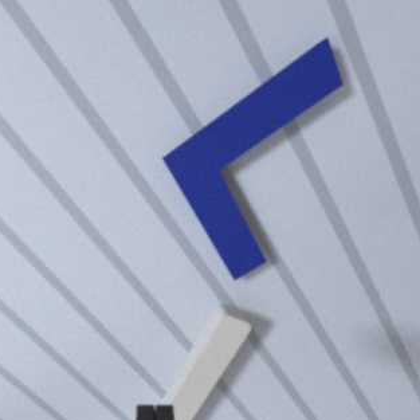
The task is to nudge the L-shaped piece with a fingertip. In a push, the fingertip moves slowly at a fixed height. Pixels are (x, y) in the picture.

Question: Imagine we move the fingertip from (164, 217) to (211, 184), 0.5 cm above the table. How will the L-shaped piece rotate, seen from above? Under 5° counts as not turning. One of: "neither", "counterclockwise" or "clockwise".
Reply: neither
